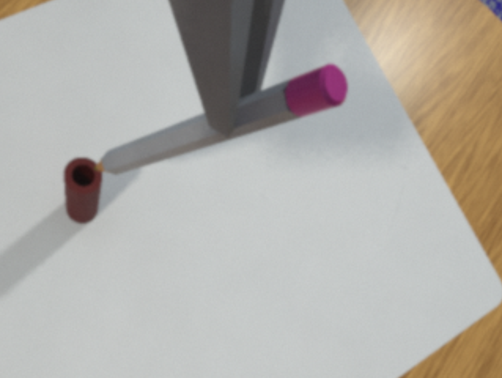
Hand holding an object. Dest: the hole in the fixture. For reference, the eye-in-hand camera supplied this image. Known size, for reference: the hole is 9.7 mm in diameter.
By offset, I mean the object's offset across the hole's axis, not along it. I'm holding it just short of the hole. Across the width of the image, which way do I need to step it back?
To the left.
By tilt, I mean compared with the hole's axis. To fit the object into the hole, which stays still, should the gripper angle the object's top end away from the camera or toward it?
Angle the top end 6 degrees away from the camera.
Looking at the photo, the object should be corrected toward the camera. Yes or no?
No
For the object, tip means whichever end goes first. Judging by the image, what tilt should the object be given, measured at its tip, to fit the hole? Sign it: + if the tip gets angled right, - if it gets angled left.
23°
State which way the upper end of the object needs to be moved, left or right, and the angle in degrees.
Left, 23 degrees
